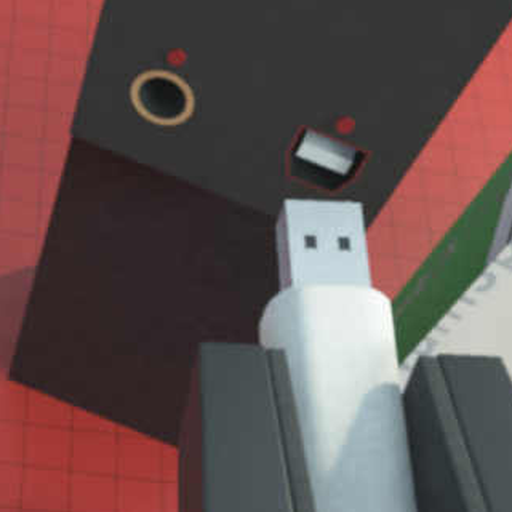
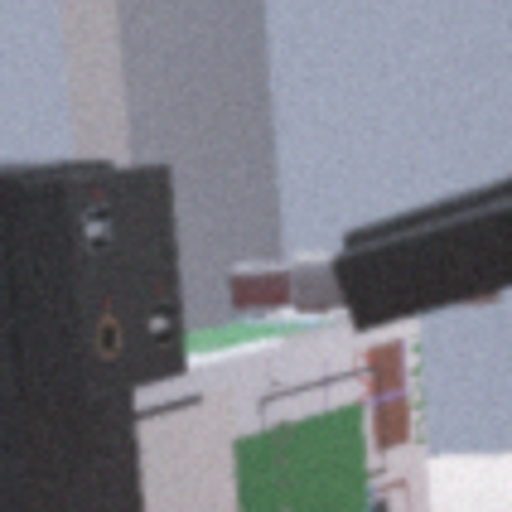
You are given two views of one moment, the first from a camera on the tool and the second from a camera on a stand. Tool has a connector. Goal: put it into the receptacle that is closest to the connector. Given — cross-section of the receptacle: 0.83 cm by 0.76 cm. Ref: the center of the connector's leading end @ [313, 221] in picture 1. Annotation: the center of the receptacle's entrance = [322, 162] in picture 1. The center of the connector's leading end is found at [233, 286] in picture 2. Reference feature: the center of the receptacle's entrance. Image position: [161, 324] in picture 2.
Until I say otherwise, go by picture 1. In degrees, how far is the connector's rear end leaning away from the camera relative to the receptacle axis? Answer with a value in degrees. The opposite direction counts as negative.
4
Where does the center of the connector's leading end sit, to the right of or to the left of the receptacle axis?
right
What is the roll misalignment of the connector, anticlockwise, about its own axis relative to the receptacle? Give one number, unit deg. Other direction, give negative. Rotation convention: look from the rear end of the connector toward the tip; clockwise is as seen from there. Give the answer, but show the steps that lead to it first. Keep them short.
Across its tip, its midline runs from [277, 220] to [350, 223]
Matched to the receptacle, that would run from [278, 217] to [348, 226]
So it's rolled about 7° anticlockwise
Answer: 7
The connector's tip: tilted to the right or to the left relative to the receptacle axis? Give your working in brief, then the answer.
Tip at [313, 221]
30 mm back along its center line: [337, 467]
If it were straight, that would be at [244, 441]
The difference has a component of 98.0 px to the right
At about 10.56 px/mm, that's 98.0 / 10.56 = 9.3 mm
Its rear end leans asin(9.3 / 30) = 18° that way, so its tip points to the left
Answer: left
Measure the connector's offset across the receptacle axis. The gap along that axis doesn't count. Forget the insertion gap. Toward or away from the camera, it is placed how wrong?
Too much toward the camera
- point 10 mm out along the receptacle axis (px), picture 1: [304, 220]
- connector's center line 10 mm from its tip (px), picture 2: [284, 284]
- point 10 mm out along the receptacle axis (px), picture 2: [206, 323]
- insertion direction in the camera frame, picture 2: [-0.93, -0.03, 0.36]
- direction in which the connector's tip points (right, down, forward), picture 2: [-1.00, 0.04, 0.05]
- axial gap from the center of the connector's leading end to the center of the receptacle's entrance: 16.8 mm
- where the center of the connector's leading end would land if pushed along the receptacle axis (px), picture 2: [158, 288]
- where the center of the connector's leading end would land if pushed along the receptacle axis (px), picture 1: [345, 120]
